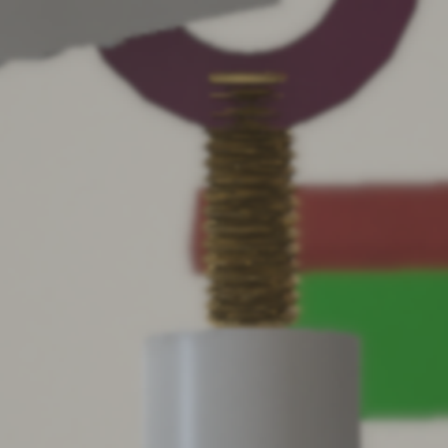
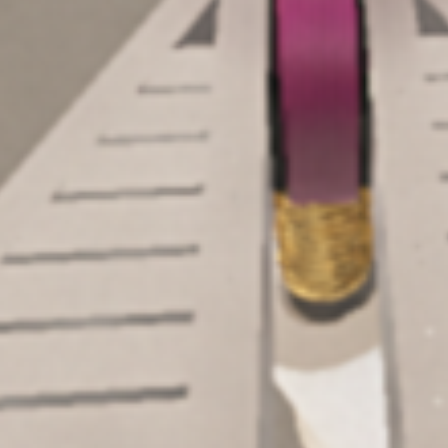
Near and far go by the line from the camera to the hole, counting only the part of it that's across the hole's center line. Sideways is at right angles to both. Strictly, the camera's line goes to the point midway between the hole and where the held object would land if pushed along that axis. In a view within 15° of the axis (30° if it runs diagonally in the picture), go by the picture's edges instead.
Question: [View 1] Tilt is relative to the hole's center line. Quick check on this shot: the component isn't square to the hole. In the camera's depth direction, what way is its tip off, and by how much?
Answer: Away from the camera, 21°
